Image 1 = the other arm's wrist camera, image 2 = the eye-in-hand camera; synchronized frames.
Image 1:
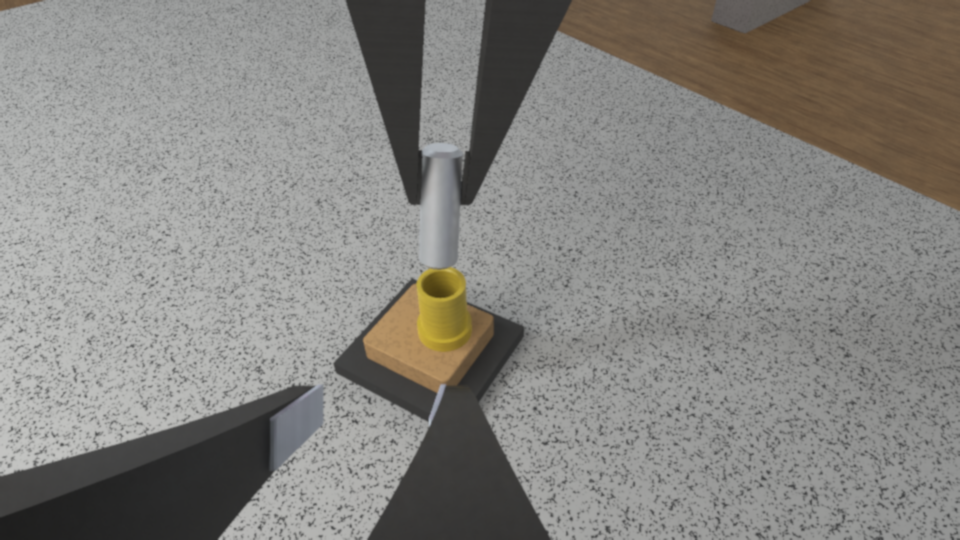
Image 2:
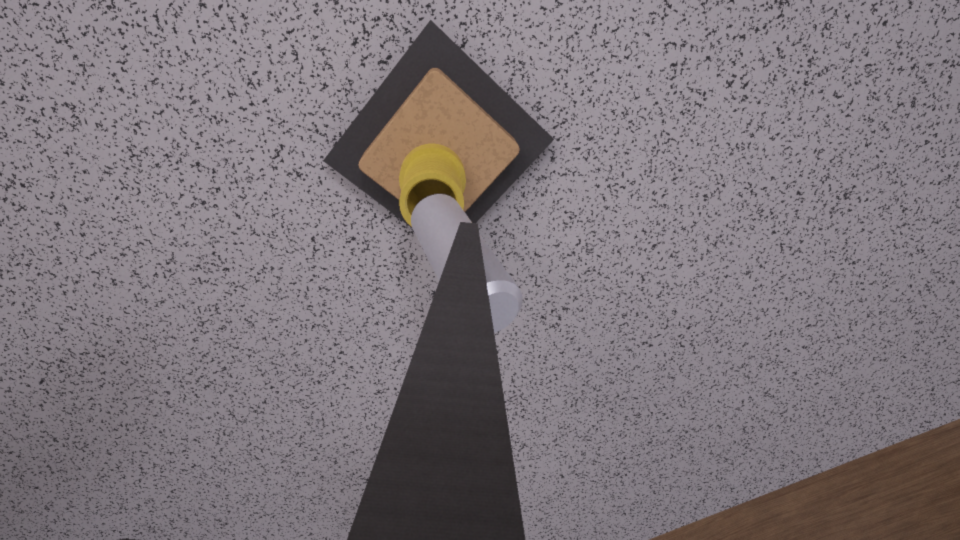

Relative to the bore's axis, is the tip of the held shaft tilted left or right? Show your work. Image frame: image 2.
Tip at (434, 215)
50 mm back along its center line: (491, 307)
If it were straight, that would be at (433, 292)
The difference has a component of 59.2 px right
At about 4.09 px/mm, that's 59.2 / 4.09 = 14.5 mm
Its back end leans asin(14.5 / 50) = 17° that way, so its tip points left
Answer: Left
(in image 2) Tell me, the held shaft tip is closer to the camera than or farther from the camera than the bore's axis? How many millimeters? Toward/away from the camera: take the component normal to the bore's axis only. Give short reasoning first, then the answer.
Image 2: tip at (434, 215), bore at (431, 204)
Image 1: tip at (438, 263), bore at (441, 283)
Let g be the gap along the axis, d the offset away from image 2's camera, and s the offset to the right in image 2
s ≈ 1.1 mm
In image 2 it looks 3.5 mm out along the axis: 0.34 g + 0.94 d - 0.01 s = 3.5
In image 1 it looks 9.0 mm out along the axis: 0.7 g + 0.03 d + 0.72 s = 9.0
Solving: g = 11.7 mm, d = -0.5 mm
Answer: Closer, 0.5 mm
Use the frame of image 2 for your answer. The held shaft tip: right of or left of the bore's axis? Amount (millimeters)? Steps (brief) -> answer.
Tip at (434, 215), bore at (431, 204)
Gap along the axis ≈ 11.8 mm
Pushed straight in, it lands at (435, 202)
Its miss has a component of 3.0 px right
Scale that way ≈ 2.87 px/mm
Offset = 3.0 / 2.87 = 1.0 mm
Answer: Right, 1.0 mm
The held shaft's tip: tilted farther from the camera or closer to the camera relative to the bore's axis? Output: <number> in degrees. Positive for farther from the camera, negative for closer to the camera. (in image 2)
-7
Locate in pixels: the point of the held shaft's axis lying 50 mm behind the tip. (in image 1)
(442, 153)
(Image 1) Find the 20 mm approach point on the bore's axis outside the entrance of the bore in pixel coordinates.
(438, 251)
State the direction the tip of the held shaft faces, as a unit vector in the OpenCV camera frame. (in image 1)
[-0.06, 0.89, 0.45]
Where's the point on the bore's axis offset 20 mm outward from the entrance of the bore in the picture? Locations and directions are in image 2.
(431, 226)
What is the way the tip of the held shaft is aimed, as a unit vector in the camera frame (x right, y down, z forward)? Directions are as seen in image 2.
[-0.35, -0.55, 0.76]
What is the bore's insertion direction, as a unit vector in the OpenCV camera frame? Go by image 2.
[-0.08, -0.47, 0.88]
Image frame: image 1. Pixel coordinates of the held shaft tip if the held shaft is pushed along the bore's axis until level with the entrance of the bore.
(439, 281)
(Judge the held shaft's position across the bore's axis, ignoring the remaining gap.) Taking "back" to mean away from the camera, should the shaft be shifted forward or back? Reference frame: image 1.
forward
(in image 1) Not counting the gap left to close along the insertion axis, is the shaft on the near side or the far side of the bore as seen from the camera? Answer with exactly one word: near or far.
far
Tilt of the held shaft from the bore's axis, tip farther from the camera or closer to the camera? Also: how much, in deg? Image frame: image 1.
Closer, 17 degrees
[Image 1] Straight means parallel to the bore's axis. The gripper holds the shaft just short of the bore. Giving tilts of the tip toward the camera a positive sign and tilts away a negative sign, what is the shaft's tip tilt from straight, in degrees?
+17°
